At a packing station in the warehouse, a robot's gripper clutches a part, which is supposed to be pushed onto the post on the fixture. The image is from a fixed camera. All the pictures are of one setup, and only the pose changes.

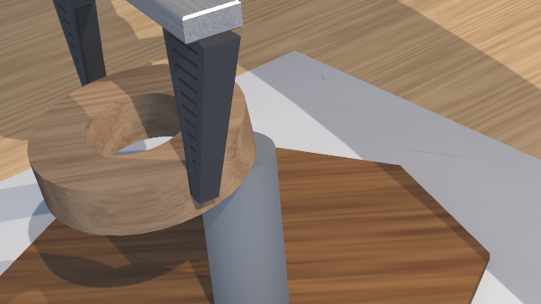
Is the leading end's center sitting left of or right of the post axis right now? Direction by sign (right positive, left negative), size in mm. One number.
-21.9
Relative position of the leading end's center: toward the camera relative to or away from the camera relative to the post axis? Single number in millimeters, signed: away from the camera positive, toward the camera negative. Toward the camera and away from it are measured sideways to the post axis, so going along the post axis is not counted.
-9.4
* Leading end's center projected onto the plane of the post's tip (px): [152, 180]
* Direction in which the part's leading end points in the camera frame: [0.16, 0.77, 0.61]

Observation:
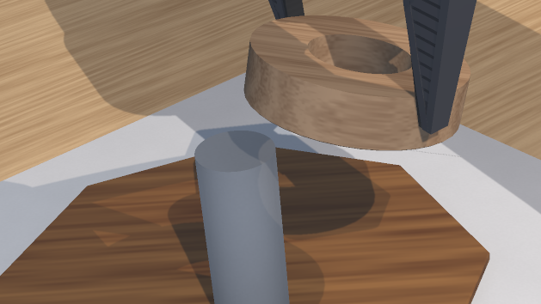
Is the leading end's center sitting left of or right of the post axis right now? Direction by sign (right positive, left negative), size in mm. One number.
30.8
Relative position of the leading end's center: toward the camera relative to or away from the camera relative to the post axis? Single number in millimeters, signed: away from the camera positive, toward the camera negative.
-8.3
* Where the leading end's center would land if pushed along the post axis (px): [354, 157]
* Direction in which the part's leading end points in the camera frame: [-0.15, 0.88, 0.46]

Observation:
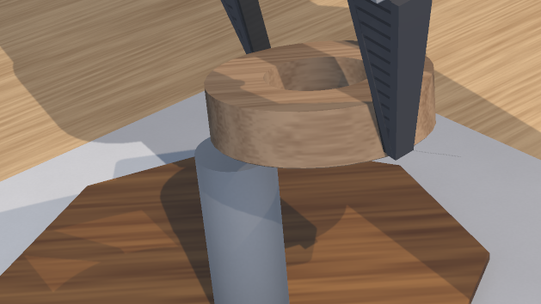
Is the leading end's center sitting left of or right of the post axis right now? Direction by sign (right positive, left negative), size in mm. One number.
22.5
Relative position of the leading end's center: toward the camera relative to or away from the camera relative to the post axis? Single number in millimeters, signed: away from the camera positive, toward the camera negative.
-19.8
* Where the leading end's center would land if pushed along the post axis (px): [326, 183]
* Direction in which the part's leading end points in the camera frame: [0.07, 0.91, 0.41]
